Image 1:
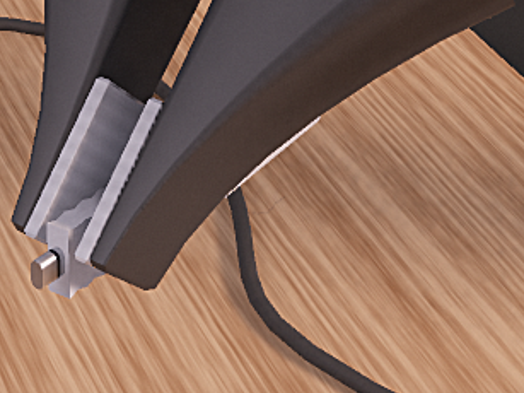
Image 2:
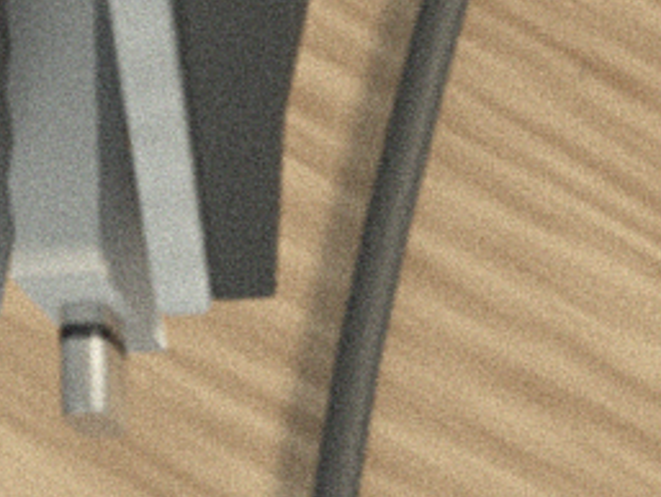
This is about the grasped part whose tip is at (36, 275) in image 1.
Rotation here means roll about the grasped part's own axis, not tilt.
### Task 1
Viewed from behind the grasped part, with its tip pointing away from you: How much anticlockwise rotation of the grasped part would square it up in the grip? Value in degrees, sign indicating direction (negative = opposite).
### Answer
6

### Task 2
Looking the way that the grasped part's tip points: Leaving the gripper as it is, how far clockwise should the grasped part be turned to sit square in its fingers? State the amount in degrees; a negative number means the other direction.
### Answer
-6

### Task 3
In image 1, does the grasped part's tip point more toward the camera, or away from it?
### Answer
Toward
